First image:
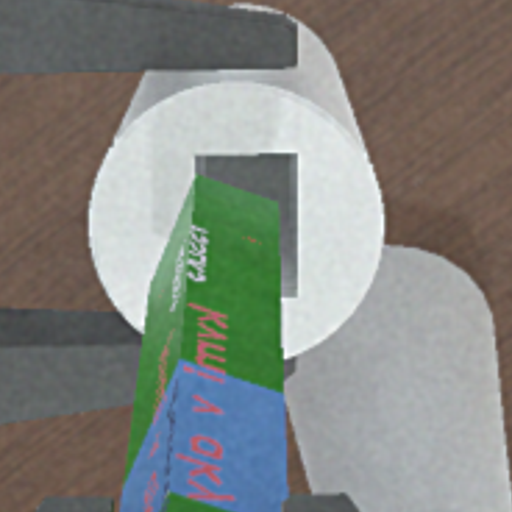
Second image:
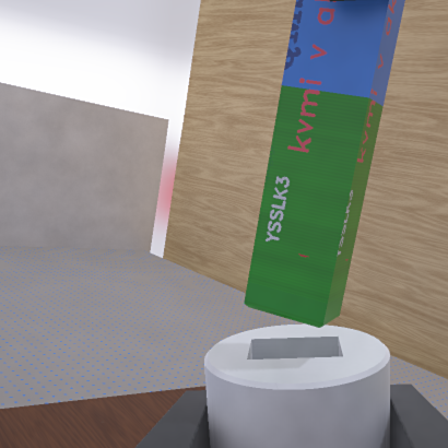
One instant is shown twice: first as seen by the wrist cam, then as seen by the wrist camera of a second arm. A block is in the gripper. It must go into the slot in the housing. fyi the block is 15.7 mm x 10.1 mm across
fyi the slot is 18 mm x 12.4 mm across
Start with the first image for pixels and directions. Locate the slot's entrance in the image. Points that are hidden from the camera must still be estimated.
(246, 226)
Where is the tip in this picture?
(213, 242)
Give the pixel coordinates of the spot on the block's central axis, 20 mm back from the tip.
(208, 331)
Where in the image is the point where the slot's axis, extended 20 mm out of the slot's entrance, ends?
(245, 273)
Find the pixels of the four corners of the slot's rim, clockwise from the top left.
(194, 154), (297, 153), (297, 297), (196, 298)
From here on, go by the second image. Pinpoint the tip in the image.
(291, 313)
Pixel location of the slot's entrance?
(294, 347)
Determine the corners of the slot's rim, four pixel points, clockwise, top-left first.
(251, 339), (338, 336), (343, 356), (246, 359)
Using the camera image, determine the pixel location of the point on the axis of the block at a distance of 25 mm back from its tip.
(317, 180)
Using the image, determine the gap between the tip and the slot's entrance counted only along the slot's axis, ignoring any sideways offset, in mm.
8
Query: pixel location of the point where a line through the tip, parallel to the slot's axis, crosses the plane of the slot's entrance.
(293, 353)
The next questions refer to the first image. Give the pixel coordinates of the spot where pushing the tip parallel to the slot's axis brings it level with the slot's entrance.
(214, 224)
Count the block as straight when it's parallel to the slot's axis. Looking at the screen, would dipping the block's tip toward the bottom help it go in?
Yes
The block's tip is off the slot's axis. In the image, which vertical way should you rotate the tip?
Down
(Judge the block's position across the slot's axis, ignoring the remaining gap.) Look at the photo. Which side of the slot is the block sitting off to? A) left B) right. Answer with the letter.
A
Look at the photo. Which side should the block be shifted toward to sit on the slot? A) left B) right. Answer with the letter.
B
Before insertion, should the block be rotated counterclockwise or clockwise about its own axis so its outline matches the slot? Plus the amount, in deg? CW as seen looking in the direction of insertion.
22° counterclockwise
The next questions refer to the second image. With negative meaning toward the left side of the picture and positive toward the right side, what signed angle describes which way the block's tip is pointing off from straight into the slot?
-12°
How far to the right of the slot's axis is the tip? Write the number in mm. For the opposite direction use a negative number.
0
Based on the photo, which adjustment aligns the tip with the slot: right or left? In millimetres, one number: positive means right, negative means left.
0
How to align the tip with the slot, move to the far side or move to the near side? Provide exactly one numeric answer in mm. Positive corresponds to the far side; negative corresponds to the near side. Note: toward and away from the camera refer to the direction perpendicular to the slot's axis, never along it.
4
